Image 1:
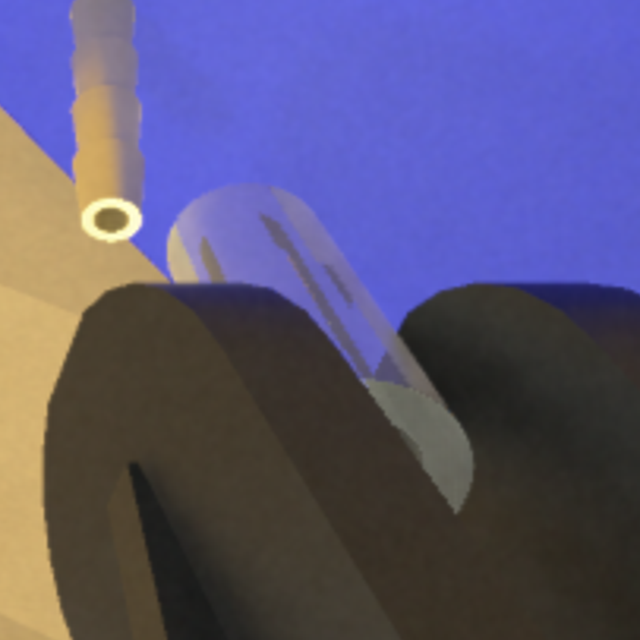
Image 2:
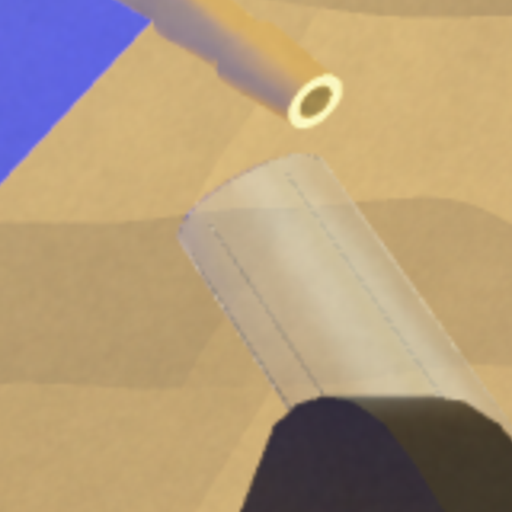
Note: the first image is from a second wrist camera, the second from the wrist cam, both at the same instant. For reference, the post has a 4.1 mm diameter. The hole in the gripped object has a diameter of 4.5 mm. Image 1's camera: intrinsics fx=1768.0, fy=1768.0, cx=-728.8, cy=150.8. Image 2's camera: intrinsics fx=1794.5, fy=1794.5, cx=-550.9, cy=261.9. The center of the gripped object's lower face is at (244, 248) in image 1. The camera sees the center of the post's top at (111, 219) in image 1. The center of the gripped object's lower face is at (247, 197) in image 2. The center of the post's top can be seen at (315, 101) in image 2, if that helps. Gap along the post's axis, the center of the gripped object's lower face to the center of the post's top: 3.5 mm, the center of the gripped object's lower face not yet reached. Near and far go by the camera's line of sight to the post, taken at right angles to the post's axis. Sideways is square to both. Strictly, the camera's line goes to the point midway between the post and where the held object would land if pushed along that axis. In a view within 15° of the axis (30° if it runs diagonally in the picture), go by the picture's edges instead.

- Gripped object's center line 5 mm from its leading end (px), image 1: (260, 279)
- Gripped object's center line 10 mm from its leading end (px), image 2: (356, 357)
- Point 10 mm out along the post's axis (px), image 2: (454, 201)
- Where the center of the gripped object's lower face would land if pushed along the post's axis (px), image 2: (204, 162)
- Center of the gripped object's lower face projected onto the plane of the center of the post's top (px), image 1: (239, 210)
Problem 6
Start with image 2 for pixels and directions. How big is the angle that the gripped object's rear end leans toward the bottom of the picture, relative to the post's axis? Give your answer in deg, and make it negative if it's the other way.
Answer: 16
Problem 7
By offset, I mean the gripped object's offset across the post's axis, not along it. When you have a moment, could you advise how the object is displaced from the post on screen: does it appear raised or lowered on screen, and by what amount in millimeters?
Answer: Lowered, 6 mm
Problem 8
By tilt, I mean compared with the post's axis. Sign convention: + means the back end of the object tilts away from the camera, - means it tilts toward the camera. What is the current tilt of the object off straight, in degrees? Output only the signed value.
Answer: +14
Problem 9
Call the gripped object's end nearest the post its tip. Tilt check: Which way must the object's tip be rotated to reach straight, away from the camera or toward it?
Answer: The tip must be rotated 14° away from the camera.
